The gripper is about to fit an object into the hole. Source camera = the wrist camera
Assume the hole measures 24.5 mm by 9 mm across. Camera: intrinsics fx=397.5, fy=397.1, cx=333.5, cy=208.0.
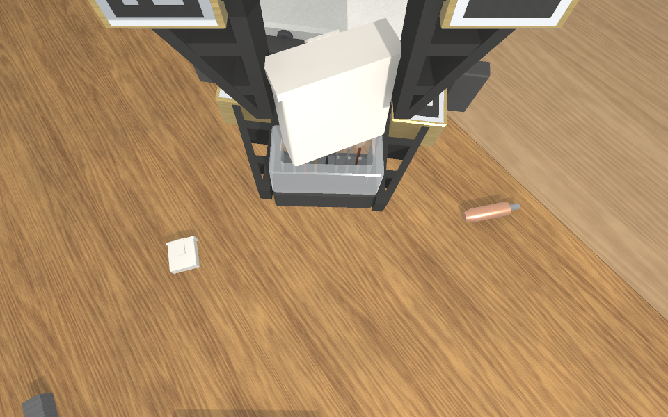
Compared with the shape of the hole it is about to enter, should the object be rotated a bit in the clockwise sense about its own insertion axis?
Yes
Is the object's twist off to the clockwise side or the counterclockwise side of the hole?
counterclockwise
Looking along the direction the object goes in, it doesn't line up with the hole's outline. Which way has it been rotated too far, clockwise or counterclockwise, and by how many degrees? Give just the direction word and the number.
counterclockwise 23
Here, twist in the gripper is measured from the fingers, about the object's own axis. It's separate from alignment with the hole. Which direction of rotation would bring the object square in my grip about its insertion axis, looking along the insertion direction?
Clockwise
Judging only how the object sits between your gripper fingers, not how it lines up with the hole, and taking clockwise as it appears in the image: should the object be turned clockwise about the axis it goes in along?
Yes
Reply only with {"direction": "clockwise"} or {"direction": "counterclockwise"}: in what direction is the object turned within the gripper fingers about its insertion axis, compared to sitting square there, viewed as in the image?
{"direction": "counterclockwise"}
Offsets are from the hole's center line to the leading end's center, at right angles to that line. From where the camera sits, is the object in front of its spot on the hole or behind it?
in front
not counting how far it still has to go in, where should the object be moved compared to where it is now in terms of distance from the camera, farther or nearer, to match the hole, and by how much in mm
farther, 1.6 mm
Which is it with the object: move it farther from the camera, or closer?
Move it farther from the camera, 1.6 mm.
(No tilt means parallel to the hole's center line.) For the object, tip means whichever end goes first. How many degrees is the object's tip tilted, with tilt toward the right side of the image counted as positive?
3°
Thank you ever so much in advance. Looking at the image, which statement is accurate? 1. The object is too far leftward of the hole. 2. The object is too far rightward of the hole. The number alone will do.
2
